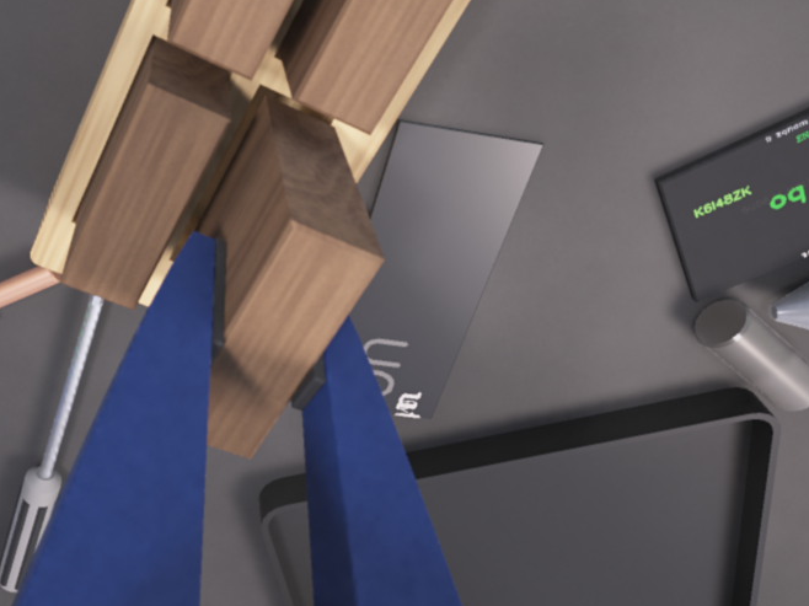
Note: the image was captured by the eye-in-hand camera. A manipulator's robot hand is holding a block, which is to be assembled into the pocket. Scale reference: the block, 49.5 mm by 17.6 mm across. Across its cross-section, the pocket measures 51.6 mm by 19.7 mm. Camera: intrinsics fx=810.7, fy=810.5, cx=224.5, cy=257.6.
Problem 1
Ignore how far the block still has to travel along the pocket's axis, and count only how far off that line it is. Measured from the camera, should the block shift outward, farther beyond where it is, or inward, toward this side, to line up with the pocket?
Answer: Outward
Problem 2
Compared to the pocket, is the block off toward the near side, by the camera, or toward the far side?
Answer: Toward the near side, 0.9 mm.
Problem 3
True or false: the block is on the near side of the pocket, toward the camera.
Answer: True
